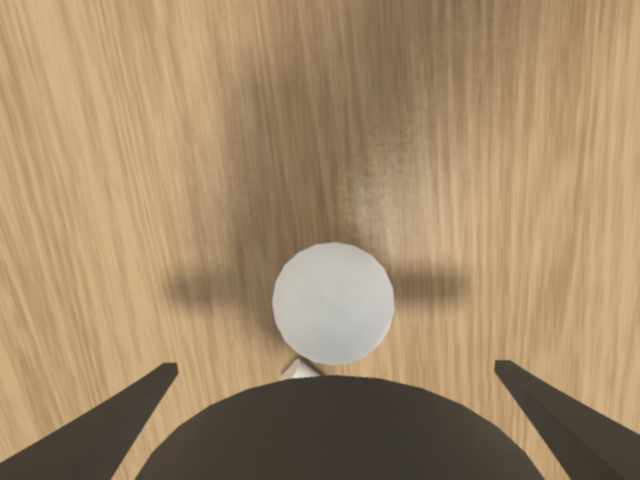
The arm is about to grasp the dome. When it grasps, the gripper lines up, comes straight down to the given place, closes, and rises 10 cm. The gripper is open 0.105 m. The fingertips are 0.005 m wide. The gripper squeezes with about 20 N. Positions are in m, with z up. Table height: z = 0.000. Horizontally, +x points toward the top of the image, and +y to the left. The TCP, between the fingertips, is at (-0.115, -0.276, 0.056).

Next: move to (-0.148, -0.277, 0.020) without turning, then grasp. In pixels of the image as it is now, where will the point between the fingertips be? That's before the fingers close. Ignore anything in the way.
(333, 386)

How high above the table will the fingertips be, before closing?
0.020 m

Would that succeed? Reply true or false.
false

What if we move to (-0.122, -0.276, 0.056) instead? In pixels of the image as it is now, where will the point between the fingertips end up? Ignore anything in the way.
(333, 385)

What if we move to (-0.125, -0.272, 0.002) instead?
(324, 320)

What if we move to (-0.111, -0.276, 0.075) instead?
(334, 396)

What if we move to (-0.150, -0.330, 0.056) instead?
(486, 459)

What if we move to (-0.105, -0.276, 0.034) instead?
(332, 312)

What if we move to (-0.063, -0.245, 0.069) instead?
(217, 217)

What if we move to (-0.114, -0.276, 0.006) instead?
(332, 303)

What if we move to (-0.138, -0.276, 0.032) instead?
(332, 383)
